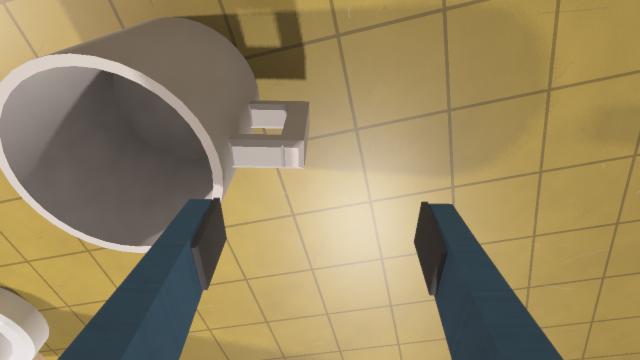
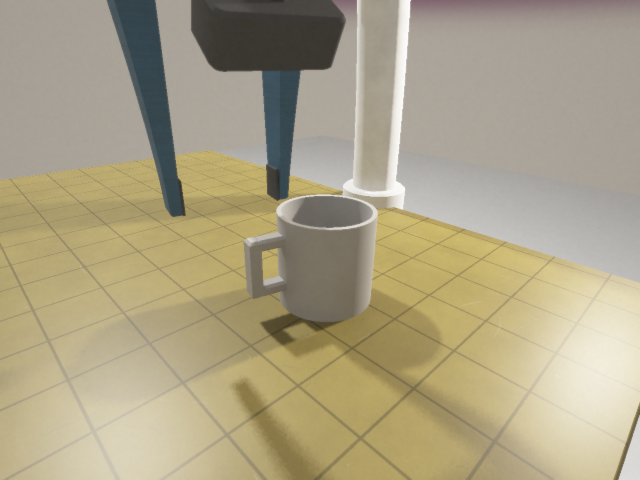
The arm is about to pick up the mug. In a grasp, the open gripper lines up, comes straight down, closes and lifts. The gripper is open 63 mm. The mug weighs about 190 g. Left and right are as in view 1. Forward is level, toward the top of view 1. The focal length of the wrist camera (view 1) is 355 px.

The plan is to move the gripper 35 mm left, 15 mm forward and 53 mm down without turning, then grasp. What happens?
It's held firmly, and lifts cleanly.

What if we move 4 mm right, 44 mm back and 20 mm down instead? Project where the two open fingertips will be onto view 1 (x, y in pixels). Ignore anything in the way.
[258, 268] and [402, 271]

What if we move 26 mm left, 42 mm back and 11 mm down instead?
[182, 279] and [333, 283]

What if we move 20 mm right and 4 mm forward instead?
[284, 209] and [481, 213]

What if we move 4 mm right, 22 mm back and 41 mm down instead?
[262, 201] and [400, 204]

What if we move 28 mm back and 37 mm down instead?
[253, 217] and [391, 220]

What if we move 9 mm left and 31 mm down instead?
[221, 170] and [378, 173]

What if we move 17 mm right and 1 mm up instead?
[276, 221] and [472, 225]

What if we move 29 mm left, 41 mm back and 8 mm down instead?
[172, 285] and [326, 289]
